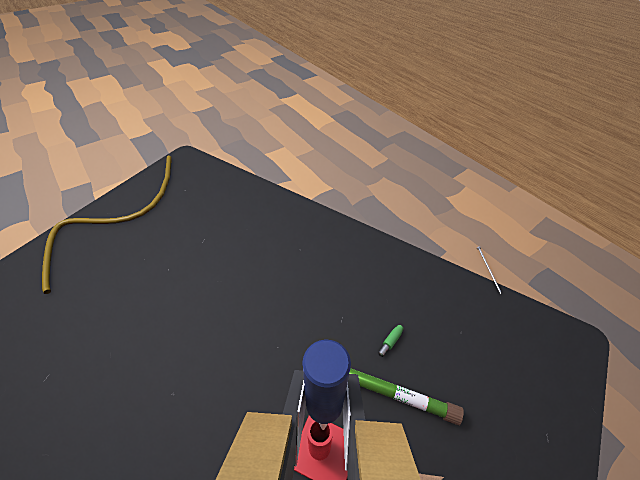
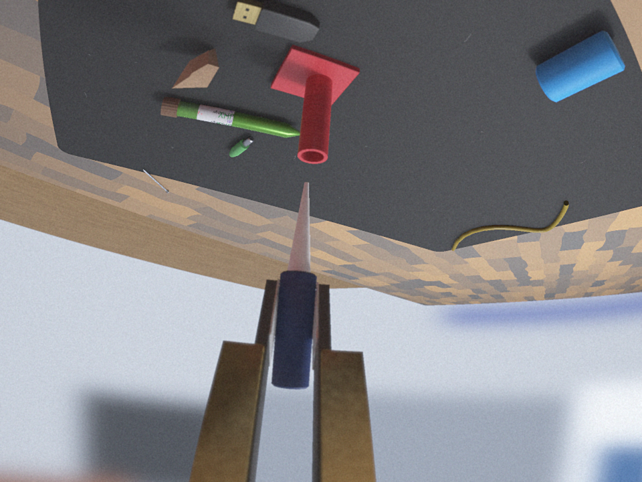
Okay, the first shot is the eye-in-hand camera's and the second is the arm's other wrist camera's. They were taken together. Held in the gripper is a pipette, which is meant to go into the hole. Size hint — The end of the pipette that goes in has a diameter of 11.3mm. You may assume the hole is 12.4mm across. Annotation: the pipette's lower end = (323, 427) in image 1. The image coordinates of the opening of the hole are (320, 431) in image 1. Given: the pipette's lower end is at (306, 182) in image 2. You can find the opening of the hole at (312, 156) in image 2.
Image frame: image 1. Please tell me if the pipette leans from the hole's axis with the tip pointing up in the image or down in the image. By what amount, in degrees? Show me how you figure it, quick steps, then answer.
Tip at (323, 427)
50 mm back along its center line: (324, 402)
If it were straight, that would be at (324, 402)
The difference has a component of 0.0 px down in the image
At about 2.26 px/mm, that's 0.0 / 2.26 = 0.0 mm
Its tail end leans asin(0.0 / 50) = 0° that way
Answer: 0 deg
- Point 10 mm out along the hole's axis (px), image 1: (320, 427)
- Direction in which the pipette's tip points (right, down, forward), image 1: [-0.01, 0.65, 0.76]
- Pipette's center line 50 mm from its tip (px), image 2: (298, 280)
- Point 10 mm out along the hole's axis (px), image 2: (311, 173)
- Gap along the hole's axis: 16.4 mm
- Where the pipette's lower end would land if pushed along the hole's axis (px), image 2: (309, 155)
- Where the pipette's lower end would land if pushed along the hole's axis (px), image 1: (322, 434)

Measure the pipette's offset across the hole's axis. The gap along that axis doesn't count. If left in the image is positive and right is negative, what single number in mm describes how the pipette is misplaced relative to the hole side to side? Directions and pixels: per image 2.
+1.8 mm

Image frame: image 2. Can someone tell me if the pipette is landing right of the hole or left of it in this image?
It's landing left of it.
